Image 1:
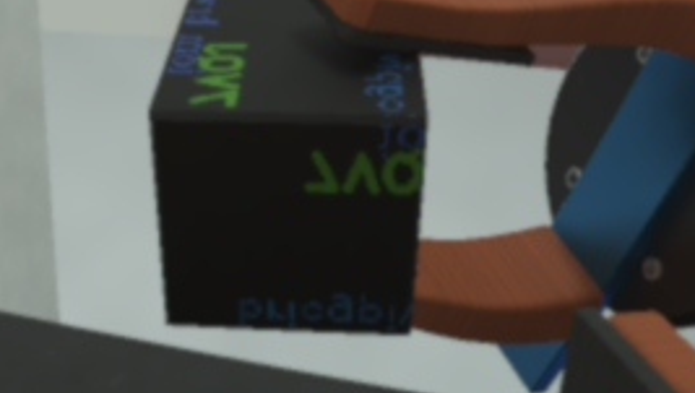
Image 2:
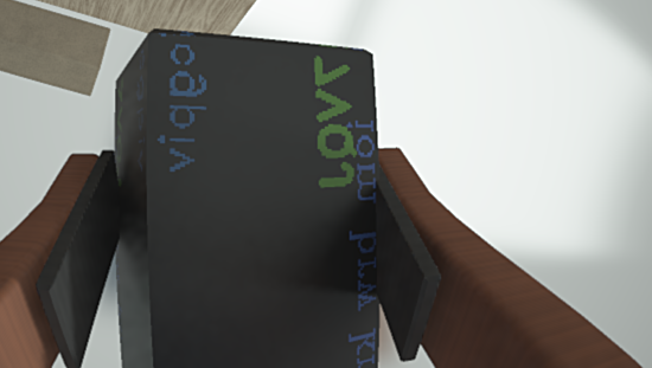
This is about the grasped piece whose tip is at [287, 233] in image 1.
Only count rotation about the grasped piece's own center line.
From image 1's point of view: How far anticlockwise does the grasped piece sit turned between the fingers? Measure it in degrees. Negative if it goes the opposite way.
21
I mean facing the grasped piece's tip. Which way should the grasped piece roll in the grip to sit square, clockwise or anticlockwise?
Clockwise
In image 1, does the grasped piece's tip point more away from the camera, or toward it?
Toward
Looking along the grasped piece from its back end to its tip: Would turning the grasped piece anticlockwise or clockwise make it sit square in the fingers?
Anticlockwise
